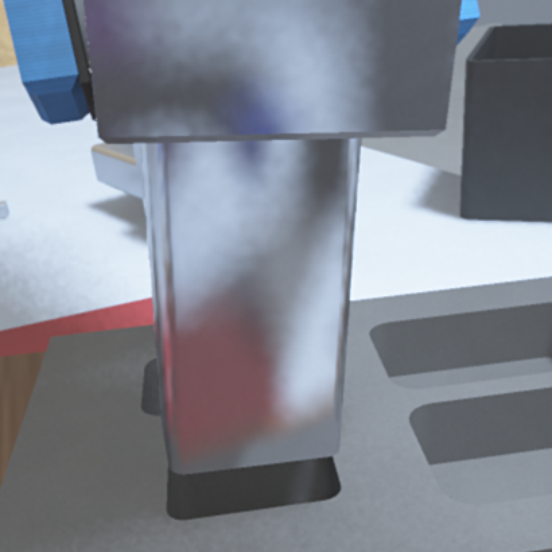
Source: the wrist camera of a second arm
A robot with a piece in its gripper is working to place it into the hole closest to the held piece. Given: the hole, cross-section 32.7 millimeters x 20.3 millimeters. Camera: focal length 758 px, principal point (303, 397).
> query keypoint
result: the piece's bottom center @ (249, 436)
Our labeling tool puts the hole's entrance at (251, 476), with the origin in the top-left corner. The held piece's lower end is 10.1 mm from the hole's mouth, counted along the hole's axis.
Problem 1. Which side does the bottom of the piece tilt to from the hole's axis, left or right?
left
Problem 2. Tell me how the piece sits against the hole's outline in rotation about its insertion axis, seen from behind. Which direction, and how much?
Counterclockwise, 6.8 degrees
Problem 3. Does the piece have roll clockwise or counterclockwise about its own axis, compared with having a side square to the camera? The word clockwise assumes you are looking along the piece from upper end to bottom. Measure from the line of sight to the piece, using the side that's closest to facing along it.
counterclockwise
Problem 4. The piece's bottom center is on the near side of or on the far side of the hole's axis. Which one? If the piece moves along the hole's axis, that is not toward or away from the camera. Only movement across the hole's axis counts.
near side
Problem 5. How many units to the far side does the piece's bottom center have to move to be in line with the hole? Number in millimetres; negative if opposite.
0.9
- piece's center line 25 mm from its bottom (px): (248, 312)
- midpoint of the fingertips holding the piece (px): (258, 79)
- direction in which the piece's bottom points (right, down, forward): [-0.03, 0.85, 0.52]
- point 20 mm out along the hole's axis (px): (240, 388)
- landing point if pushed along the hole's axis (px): (255, 479)
